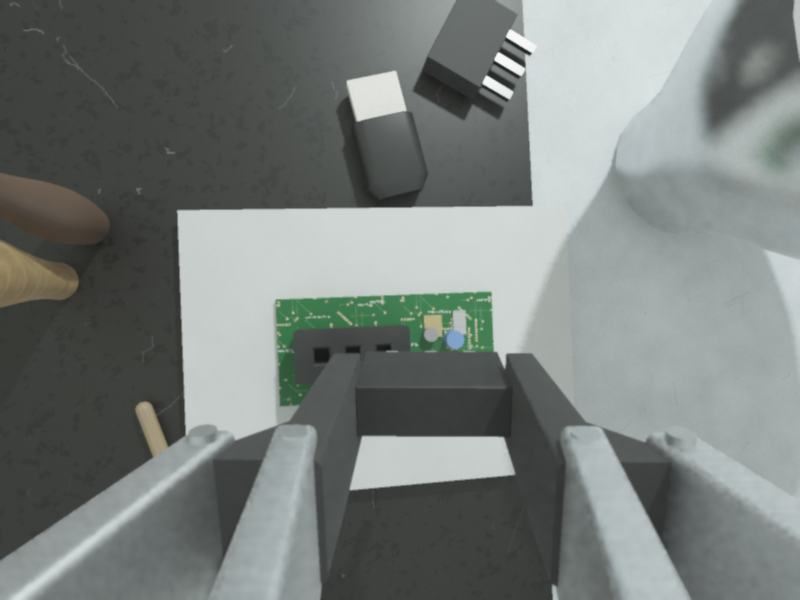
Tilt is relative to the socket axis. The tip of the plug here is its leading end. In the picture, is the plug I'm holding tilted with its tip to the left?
No
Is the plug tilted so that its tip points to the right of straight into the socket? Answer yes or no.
yes
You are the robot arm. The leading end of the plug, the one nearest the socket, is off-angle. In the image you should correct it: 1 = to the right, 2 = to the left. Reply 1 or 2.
2
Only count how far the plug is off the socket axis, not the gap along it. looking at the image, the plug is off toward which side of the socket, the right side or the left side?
the right side
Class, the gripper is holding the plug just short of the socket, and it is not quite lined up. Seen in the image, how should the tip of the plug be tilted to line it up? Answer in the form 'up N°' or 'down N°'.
down 14°
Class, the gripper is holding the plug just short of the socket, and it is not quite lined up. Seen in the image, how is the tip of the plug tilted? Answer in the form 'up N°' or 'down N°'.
up 14°
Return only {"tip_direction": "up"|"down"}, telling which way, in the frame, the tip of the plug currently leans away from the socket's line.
{"tip_direction": "up"}
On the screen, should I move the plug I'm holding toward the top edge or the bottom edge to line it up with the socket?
bottom
